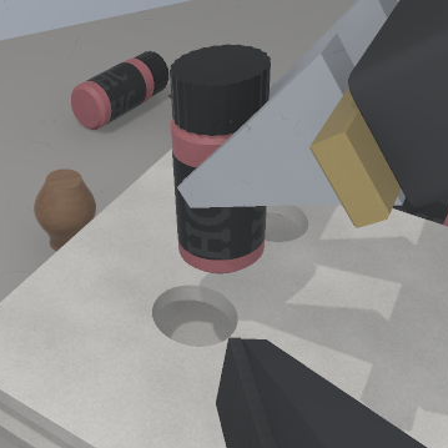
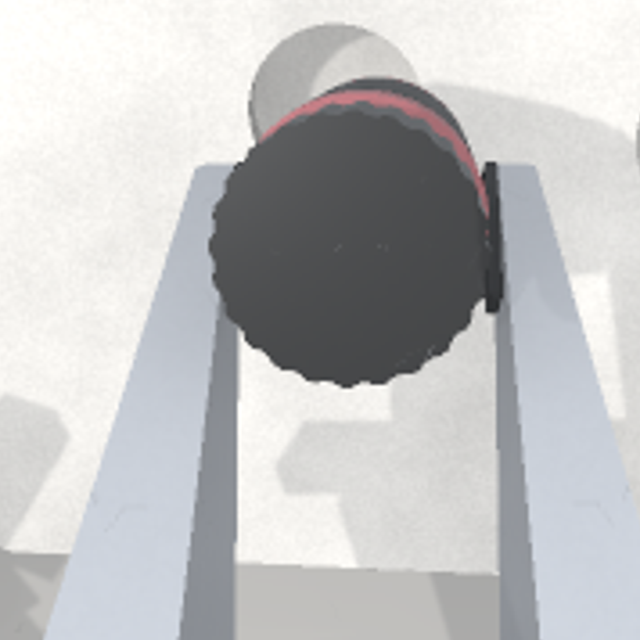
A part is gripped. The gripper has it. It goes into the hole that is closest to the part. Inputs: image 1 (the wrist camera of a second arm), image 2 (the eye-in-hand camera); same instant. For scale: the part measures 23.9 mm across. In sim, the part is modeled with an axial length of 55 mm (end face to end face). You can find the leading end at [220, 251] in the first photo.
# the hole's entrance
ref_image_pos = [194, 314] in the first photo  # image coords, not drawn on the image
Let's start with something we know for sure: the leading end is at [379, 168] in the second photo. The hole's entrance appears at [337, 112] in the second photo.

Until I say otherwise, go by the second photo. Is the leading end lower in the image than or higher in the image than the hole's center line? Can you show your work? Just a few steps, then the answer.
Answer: Leading end at [379, 168], hole at [337, 112]
Gap along the axis ≈ 22.0 mm
Pushed straight in, it lands at [380, 128]
Its miss has a component of 16.6 px down in the image
Scale that way ≈ 6.57 px/mm
Offset = 16.6 / 6.57 = 2.5 mm
Answer: Lower
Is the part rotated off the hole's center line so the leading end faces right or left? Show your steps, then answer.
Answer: Leading end at [379, 168]
50 mm back along its center line: [353, 240]
If it were straight, that would be at [374, 324]
The difference has a component of 19.9 px left
At about 11.71 px/mm, that's 19.9 / 11.71 = 1.7 mm
Its rear end leans asin(1.7 / 50) = 2° that way, so its leading end points right
Answer: Right
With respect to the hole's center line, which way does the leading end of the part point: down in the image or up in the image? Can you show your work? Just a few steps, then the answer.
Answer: Leading end at [379, 168]
50 mm back along its center line: [353, 240]
If it were straight, that would be at [374, 324]
The difference has a component of 81.7 px up in the image
At about 10.89 px/mm, that's 81.7 / 10.89 = 7.5 mm
Its rear end leans asin(7.5 / 50) = 9° that way, so its leading end points down in the image
Answer: Down
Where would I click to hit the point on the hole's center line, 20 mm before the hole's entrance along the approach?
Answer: [330, 145]
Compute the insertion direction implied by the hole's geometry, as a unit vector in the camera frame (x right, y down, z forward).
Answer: [-0.02, -0.32, 0.95]
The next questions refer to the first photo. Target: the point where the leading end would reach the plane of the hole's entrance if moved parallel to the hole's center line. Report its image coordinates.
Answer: [210, 304]
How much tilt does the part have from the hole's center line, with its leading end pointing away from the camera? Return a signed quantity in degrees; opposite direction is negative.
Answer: -1
